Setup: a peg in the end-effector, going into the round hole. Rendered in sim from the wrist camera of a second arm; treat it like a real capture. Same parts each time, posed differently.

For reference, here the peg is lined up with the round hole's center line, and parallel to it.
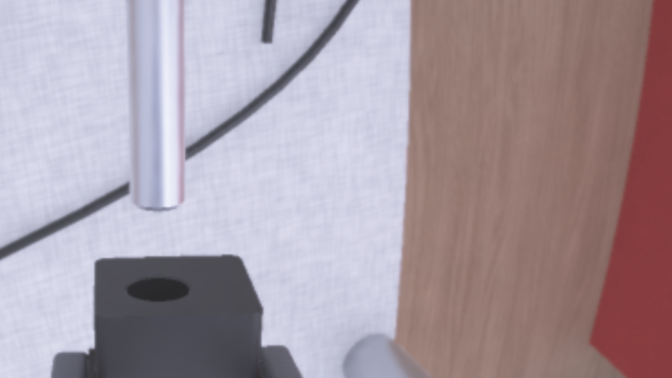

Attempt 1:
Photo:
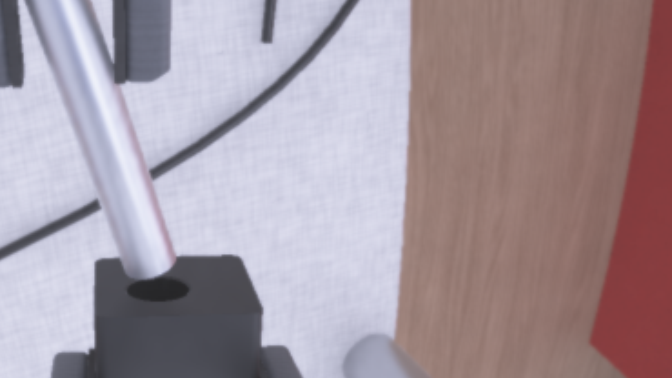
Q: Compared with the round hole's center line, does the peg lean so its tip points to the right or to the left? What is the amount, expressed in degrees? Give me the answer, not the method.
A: 15 deg right
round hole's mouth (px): (158, 288)

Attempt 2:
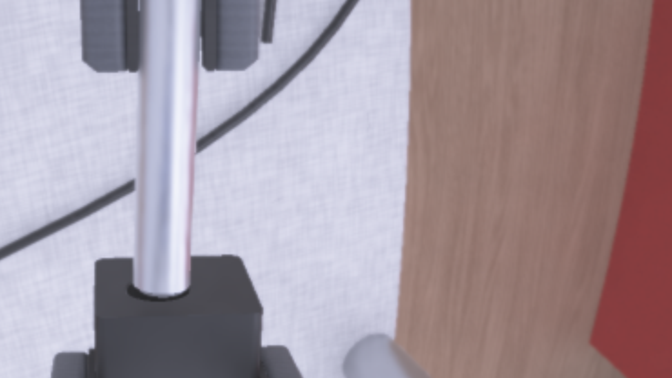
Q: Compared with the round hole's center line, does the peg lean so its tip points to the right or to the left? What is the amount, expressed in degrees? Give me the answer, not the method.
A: 2 deg left
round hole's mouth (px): (158, 288)

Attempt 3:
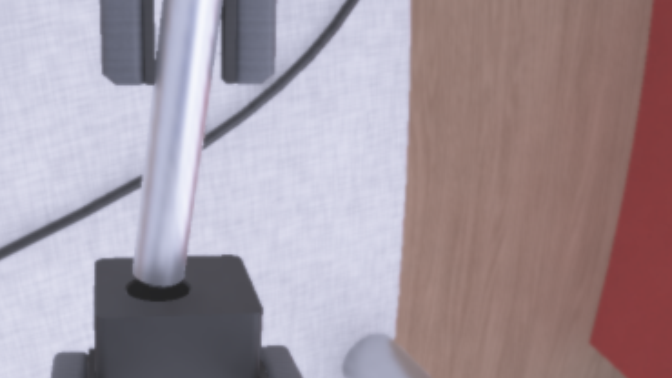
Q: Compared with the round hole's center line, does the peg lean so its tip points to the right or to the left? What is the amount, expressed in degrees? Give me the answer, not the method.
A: 7 deg left
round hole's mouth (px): (158, 288)

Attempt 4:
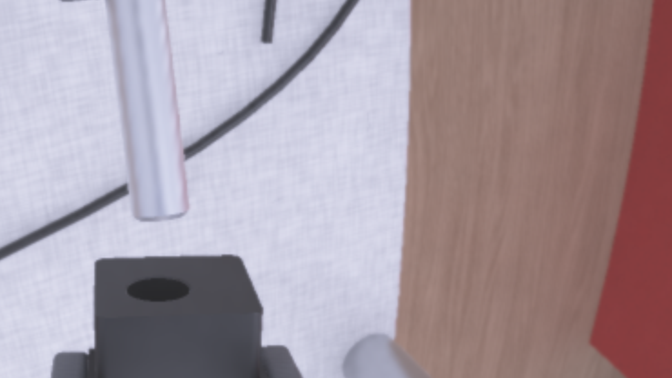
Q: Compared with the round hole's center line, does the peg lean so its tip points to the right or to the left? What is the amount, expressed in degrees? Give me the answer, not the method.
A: 6 deg right
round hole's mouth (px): (158, 288)
